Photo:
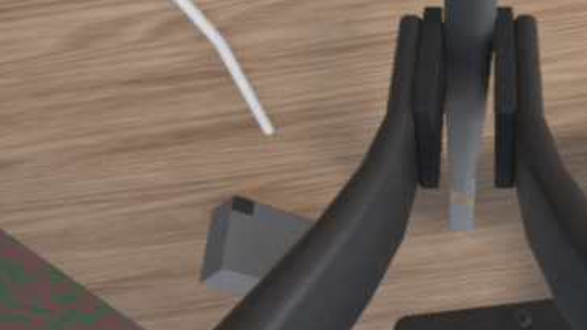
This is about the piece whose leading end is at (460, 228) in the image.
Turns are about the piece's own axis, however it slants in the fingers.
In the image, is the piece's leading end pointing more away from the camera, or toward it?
away

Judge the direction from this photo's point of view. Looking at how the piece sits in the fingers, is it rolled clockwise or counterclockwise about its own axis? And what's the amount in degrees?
18° clockwise

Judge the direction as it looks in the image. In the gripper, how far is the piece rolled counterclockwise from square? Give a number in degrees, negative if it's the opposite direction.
-18

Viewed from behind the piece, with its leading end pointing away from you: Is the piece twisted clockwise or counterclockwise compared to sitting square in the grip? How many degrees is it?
18° clockwise

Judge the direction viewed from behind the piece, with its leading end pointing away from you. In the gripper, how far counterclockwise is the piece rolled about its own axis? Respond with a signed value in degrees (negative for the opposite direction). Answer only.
-18
